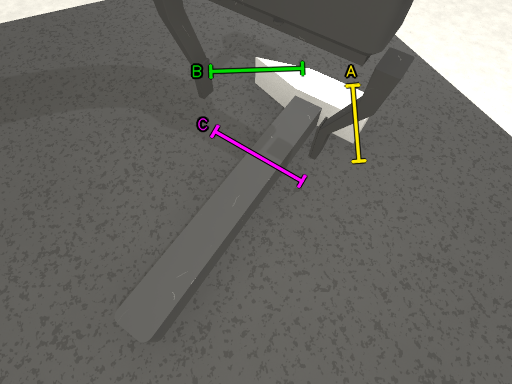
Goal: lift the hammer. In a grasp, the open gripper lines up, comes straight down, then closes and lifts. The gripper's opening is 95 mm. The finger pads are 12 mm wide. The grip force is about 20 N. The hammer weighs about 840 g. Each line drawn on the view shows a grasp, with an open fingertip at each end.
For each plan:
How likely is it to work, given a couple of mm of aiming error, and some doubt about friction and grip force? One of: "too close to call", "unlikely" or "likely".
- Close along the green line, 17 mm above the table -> unlikely
